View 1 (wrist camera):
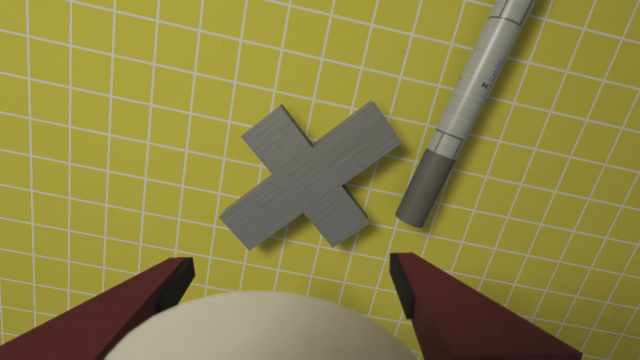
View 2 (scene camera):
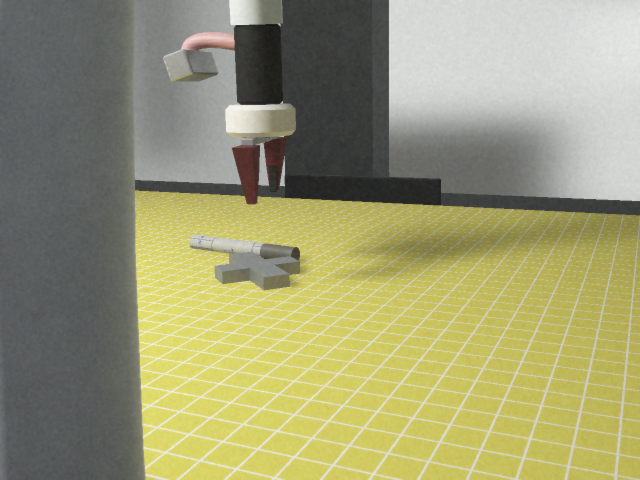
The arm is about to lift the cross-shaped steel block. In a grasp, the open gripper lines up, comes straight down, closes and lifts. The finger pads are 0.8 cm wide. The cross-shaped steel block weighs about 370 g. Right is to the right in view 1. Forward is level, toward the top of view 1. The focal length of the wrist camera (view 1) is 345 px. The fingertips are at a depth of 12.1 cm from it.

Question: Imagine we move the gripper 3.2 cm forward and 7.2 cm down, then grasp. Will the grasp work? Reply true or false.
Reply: false

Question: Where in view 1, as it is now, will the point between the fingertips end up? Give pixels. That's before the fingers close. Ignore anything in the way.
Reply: (299, 138)

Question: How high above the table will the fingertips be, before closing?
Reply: 0.5 cm
